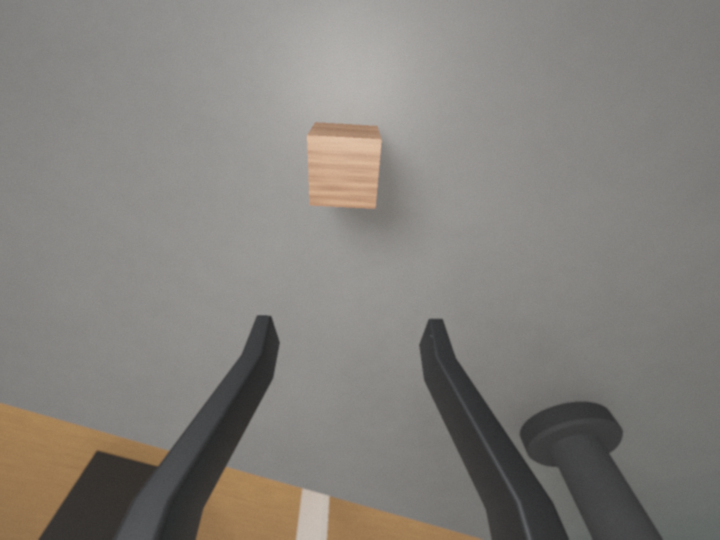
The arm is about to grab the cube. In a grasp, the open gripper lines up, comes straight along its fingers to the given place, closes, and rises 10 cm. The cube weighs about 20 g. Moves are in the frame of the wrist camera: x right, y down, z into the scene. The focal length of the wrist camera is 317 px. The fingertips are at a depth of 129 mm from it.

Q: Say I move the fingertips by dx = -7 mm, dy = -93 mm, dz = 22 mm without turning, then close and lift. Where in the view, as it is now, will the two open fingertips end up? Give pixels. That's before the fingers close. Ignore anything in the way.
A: [273, 126] and [399, 130]

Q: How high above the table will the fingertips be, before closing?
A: 16 mm

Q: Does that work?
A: Yes
